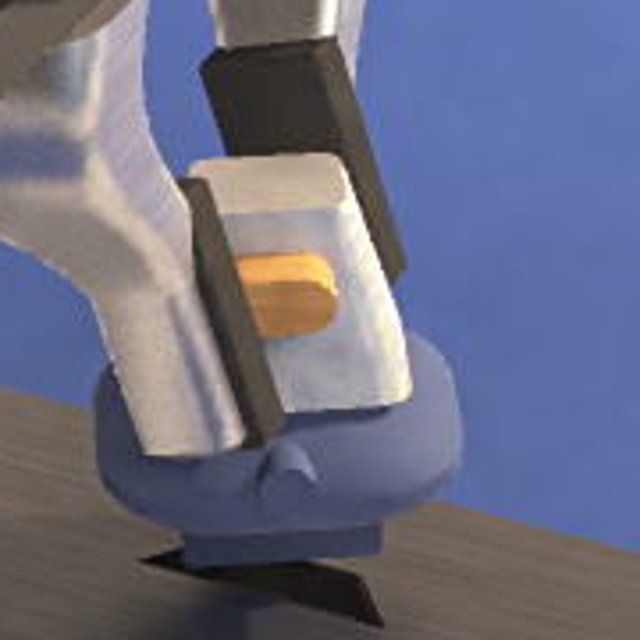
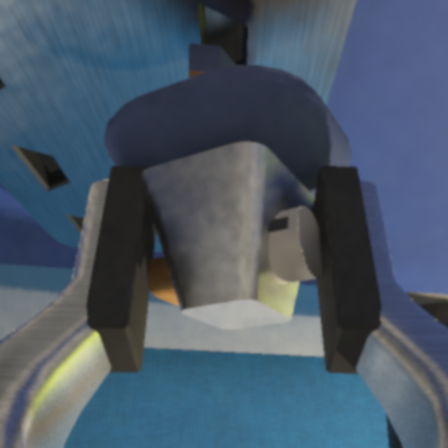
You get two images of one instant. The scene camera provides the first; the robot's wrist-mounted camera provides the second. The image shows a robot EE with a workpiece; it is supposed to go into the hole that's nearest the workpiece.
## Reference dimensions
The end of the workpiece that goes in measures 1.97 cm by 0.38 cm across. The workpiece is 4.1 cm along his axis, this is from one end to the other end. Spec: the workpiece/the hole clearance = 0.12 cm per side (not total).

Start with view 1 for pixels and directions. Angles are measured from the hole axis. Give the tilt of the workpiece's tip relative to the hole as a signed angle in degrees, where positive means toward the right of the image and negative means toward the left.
+3°
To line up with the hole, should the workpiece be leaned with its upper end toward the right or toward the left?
Its upper end should be leaned toward the right.
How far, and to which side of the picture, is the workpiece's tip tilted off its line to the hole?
3° to the right
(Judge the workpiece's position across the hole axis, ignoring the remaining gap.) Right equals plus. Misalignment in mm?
1 mm
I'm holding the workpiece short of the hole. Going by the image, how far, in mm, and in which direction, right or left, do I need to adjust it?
1 mm, left
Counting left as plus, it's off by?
-1 mm
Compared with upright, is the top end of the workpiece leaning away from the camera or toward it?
away
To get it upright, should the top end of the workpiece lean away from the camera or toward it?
toward
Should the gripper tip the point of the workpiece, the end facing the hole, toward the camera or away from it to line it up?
Away from it
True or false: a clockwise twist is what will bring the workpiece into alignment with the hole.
True
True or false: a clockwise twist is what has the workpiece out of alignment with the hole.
False
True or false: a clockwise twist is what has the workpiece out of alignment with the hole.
False
